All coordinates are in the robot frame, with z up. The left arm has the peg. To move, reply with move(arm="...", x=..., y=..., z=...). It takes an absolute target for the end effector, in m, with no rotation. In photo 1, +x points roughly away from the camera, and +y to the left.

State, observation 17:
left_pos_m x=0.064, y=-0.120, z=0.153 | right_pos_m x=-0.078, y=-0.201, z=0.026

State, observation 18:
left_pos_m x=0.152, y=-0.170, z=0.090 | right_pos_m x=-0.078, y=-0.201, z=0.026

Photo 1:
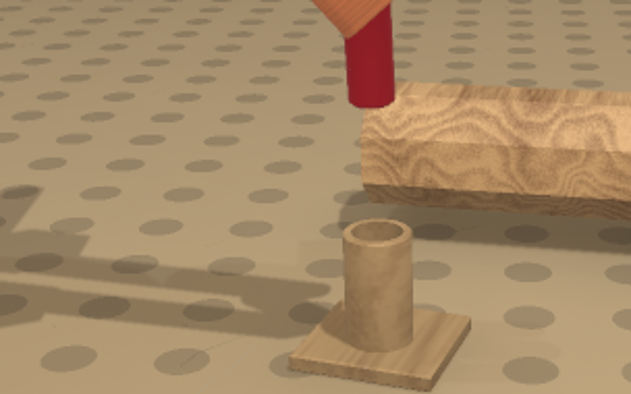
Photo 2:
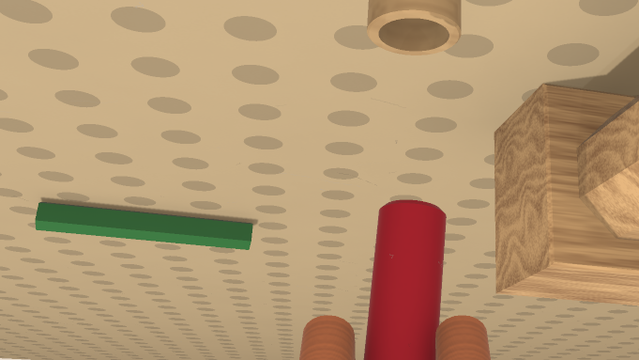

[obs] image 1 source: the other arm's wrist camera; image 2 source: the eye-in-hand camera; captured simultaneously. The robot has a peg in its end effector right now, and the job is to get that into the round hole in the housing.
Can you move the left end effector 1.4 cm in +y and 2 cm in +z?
move(arm="left", x=0.152, y=-0.156, z=0.110)
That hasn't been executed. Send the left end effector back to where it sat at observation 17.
move(arm="left", x=0.064, y=-0.120, z=0.153)
